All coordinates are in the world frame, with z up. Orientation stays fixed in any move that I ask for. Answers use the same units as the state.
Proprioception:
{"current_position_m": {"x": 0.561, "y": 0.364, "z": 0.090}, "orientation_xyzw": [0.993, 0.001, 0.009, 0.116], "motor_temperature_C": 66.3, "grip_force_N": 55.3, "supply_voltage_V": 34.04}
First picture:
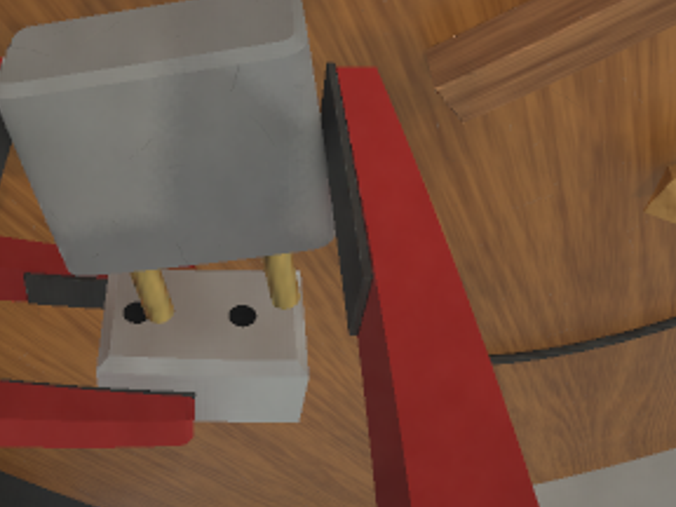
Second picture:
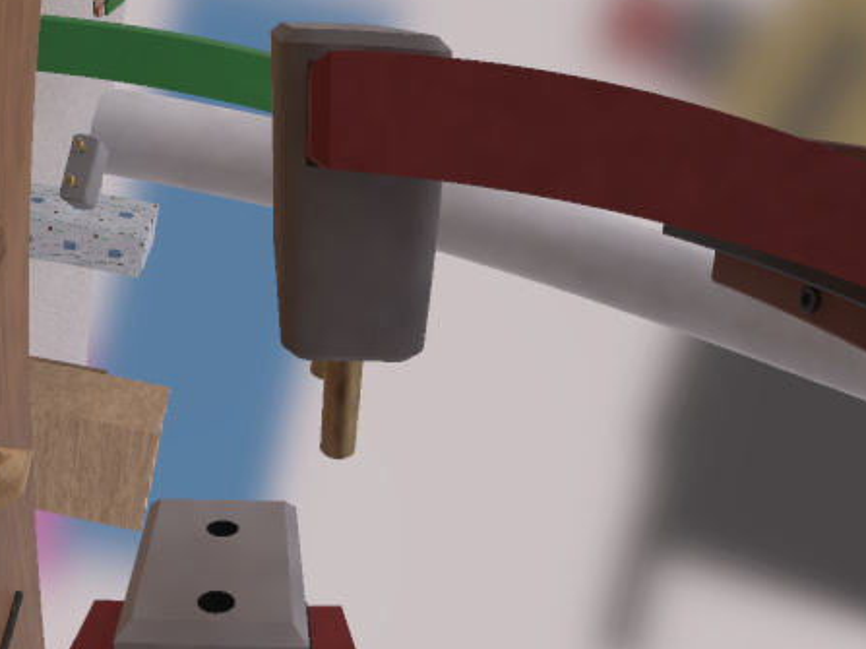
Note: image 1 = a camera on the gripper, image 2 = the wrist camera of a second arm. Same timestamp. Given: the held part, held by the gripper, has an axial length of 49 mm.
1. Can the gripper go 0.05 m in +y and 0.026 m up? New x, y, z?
{"x": 0.561, "y": 0.414, "z": 0.116}
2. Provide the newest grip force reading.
55.3 N
